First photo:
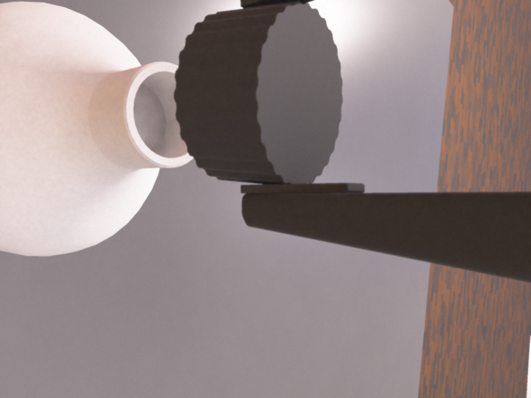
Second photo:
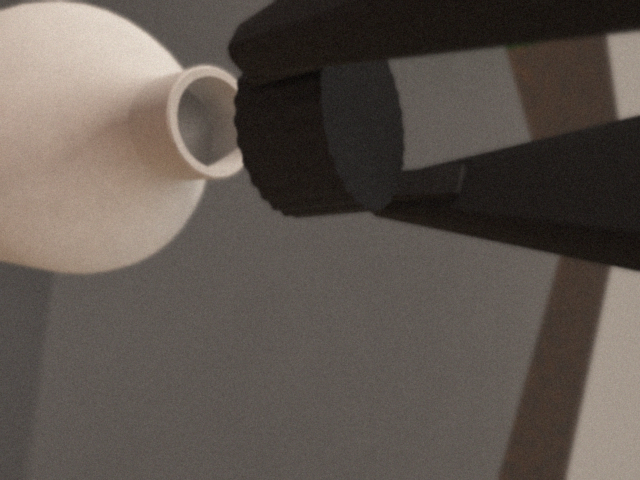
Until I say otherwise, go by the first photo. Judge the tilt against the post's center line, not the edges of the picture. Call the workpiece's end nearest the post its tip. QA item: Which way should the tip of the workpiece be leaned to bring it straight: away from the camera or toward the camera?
The tip should be leaned 7° away from the camera.

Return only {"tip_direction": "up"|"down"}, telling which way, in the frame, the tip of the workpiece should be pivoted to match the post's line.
{"tip_direction": "down"}

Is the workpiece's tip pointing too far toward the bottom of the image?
No

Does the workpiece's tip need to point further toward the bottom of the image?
Yes

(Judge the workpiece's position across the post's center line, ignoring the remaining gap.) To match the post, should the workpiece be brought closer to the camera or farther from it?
Farther

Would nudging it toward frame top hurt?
Yes

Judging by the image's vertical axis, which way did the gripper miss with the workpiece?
Up

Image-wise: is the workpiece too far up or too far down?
Too far up
